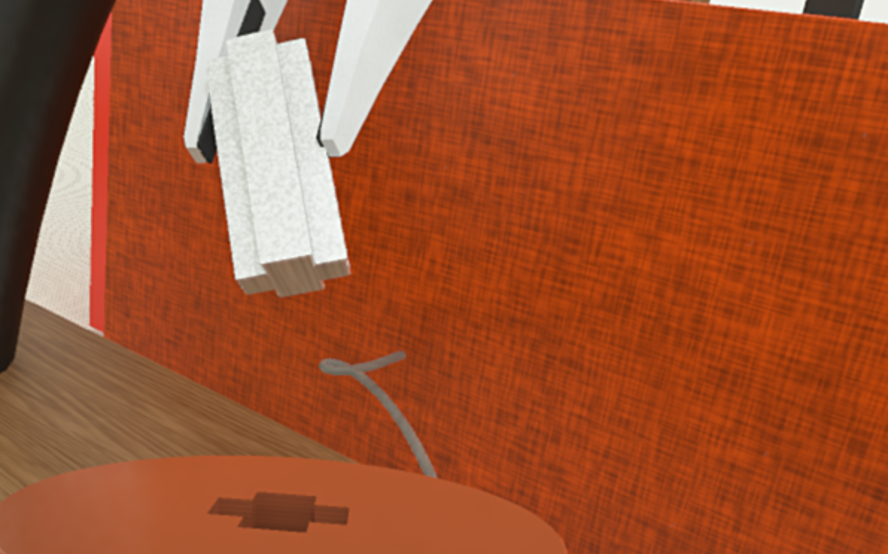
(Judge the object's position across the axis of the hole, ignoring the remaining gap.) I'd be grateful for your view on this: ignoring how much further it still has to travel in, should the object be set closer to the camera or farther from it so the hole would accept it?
closer
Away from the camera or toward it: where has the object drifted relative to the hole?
Away from it
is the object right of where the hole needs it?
yes
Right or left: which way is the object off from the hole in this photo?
It's off to the right.
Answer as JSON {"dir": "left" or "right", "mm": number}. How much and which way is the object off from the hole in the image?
{"dir": "right", "mm": 1.1}
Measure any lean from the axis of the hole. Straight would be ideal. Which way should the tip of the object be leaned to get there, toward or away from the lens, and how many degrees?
Away from the lens, 19.7°
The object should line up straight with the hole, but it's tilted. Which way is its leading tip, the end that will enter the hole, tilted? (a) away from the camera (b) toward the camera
b
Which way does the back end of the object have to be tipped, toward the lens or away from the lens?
Toward the lens
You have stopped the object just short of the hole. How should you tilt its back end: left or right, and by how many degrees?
Right, 10.5°
